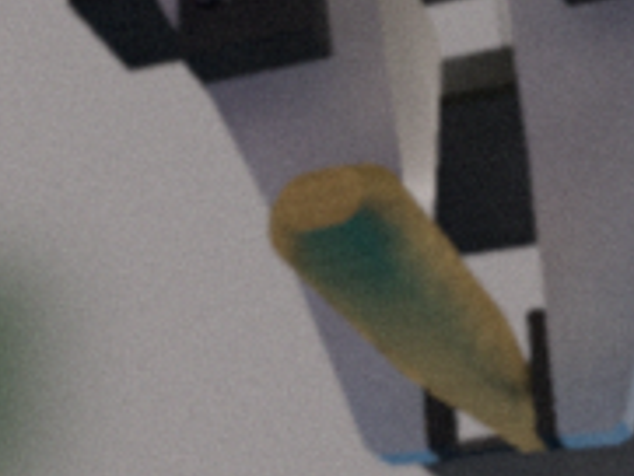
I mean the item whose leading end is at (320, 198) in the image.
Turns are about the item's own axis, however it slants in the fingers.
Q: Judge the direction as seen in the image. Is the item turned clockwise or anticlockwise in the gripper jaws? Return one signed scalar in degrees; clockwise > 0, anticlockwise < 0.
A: -3

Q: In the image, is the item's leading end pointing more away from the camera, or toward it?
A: toward
